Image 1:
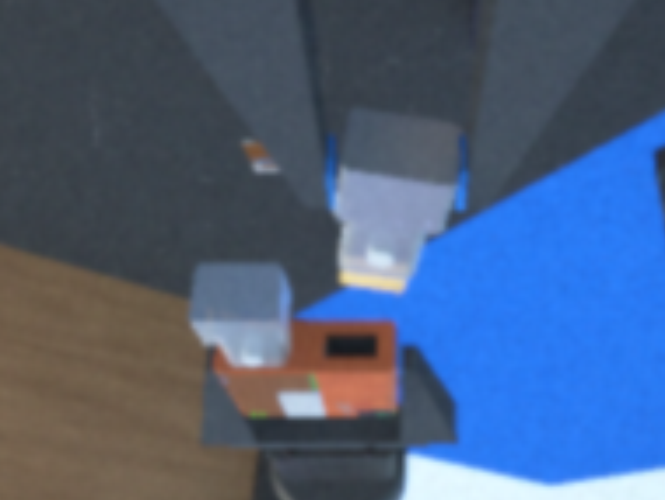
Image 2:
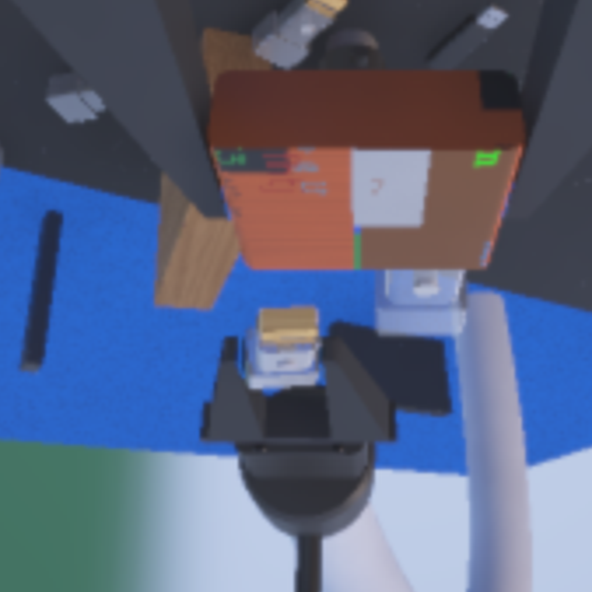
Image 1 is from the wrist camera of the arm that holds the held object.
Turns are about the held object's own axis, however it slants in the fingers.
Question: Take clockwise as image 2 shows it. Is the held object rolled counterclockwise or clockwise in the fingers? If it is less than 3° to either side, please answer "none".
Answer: Counterclockwise
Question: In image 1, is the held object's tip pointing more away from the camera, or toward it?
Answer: Away
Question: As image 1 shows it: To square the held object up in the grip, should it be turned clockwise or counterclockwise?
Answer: Counterclockwise
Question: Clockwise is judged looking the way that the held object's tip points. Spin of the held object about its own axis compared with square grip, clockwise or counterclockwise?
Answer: Clockwise
